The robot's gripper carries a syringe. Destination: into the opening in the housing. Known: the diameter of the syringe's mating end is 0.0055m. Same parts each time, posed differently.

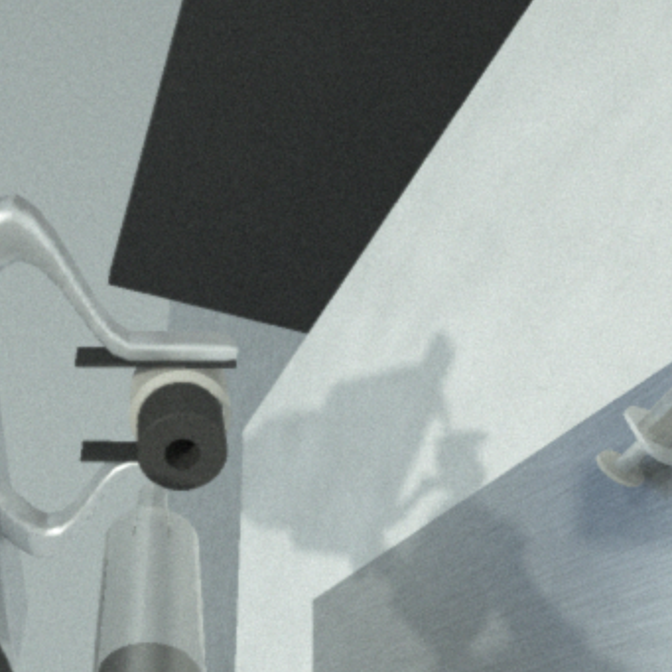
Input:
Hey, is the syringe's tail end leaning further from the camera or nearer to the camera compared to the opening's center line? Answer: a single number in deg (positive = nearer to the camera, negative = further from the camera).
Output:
0

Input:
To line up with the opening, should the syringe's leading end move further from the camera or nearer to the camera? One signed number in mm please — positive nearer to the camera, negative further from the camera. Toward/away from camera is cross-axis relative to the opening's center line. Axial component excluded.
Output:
+2
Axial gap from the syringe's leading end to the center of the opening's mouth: 8 mm

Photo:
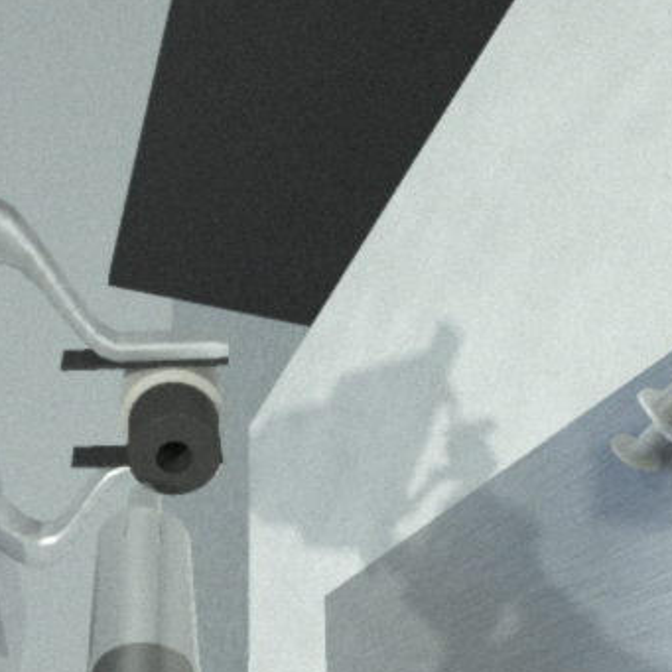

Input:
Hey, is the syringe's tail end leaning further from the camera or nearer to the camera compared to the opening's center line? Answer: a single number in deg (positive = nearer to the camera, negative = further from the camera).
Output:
0

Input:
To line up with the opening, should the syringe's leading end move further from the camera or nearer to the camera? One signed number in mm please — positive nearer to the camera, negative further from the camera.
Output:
+4
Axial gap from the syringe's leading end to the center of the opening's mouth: 4 mm

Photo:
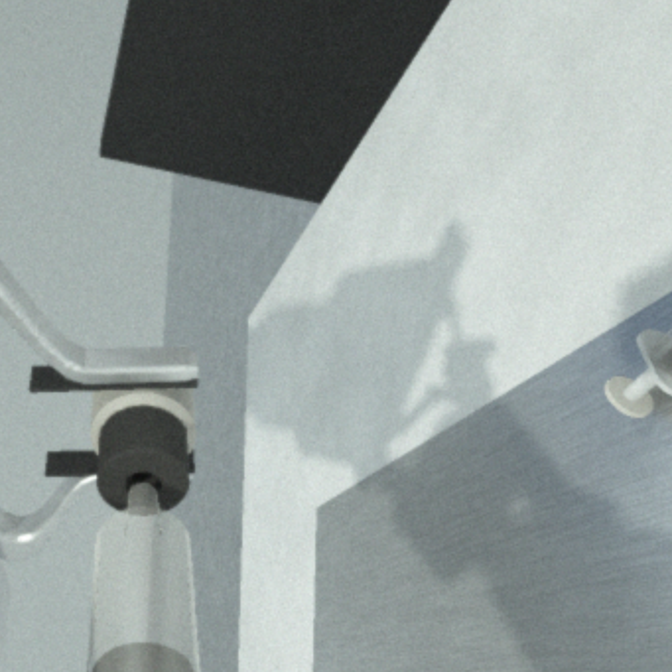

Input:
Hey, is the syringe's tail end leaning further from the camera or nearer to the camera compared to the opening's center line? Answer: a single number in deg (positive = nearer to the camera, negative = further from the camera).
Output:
+10

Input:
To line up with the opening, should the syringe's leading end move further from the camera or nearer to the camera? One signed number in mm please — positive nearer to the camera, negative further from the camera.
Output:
0
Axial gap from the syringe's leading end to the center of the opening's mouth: 2 mm

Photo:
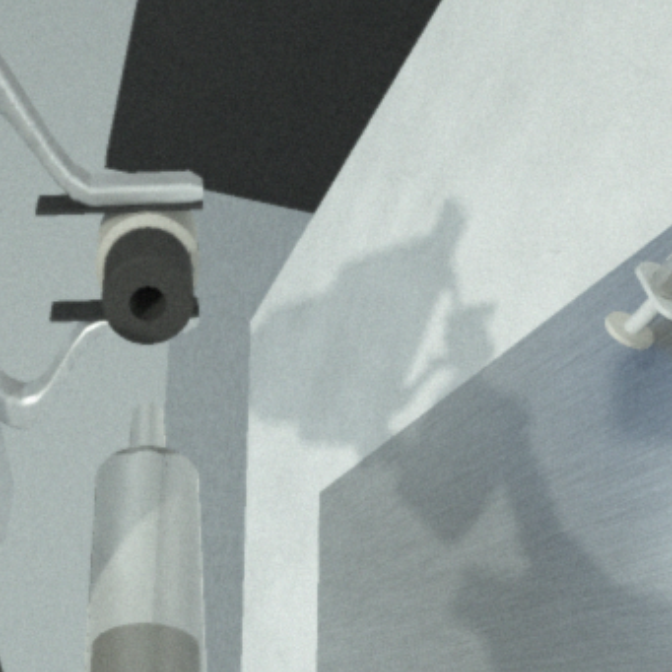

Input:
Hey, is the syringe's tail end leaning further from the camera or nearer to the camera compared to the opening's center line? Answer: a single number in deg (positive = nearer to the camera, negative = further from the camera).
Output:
-8

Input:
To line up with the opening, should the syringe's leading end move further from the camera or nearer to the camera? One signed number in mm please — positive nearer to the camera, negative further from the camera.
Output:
+3
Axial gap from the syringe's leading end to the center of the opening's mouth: 25 mm

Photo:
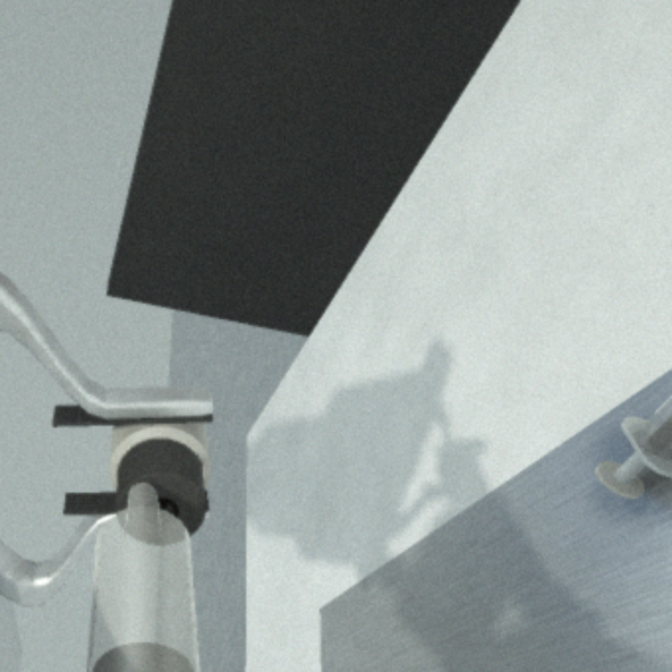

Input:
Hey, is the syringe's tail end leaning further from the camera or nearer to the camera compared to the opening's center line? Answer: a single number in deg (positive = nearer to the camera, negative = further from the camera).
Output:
0

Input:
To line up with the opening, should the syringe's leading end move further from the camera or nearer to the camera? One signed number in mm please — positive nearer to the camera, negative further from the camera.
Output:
-5
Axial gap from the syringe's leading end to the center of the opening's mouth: 2 mm

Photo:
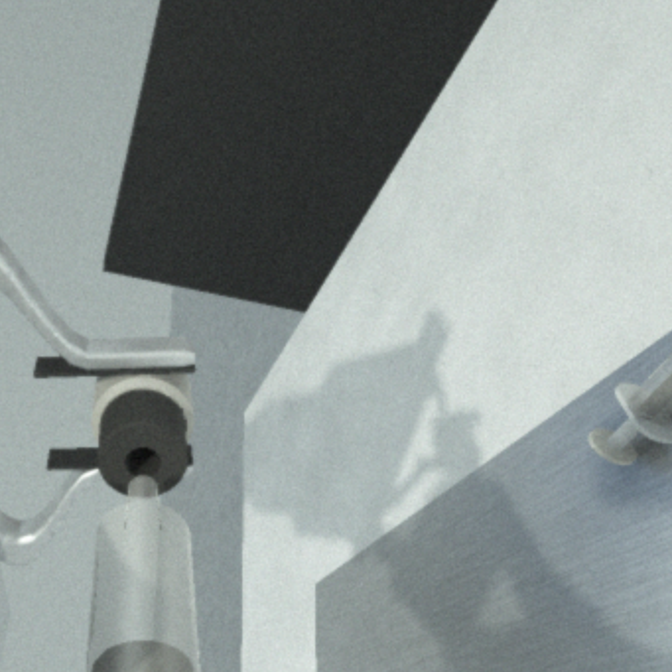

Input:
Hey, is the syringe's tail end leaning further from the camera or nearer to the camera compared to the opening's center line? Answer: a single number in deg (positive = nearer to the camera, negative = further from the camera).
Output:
0

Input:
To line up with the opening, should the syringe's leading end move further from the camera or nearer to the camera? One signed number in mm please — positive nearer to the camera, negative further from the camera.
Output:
0
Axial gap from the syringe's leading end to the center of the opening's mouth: 7 mm
